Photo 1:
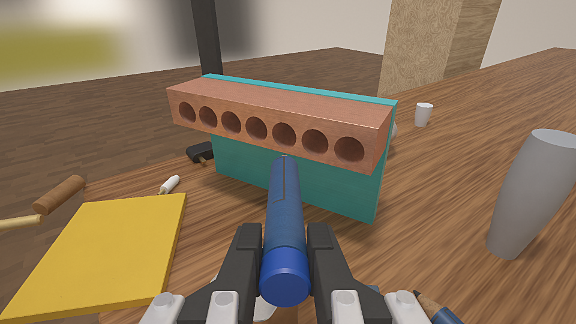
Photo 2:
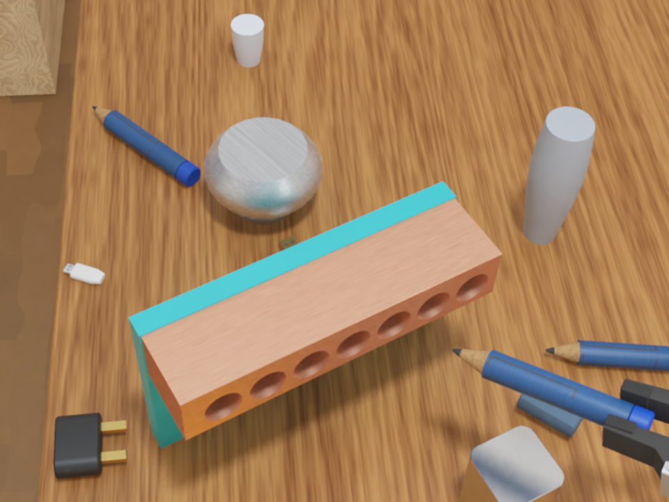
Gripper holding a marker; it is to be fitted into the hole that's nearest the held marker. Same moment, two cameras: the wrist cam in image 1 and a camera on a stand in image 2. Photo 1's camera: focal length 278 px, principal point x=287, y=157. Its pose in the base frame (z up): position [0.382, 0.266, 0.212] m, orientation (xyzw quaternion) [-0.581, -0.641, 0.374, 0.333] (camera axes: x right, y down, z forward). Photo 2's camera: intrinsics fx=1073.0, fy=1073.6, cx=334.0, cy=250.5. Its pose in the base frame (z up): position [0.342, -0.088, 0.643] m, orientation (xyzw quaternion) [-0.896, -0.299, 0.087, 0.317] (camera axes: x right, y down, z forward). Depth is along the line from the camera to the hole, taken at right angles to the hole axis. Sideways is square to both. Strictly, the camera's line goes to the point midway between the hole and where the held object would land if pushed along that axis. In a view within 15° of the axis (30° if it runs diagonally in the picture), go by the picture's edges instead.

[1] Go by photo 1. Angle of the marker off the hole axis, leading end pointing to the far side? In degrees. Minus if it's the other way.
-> 26

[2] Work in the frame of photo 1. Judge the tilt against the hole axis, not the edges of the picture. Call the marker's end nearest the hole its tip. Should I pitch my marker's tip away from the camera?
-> No.

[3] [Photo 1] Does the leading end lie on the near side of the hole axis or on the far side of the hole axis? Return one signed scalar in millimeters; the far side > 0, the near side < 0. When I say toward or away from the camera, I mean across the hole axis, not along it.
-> 4

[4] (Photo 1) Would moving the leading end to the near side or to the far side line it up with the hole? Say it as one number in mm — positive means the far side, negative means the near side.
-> -4
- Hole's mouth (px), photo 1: x=314, y=142
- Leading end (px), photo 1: x=284, y=155
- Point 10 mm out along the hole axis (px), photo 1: x=309, y=148
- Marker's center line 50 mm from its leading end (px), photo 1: x=284, y=188
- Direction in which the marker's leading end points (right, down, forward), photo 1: [-0.01, -0.39, 0.92]
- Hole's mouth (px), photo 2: x=433, y=306
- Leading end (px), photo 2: x=452, y=349
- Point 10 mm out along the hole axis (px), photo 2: x=442, y=317
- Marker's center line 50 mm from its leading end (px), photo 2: x=531, y=381
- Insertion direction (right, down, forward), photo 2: [-0.51, -0.69, 0.52]
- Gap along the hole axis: 33 mm
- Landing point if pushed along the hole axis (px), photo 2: x=421, y=309
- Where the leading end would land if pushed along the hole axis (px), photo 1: x=304, y=137
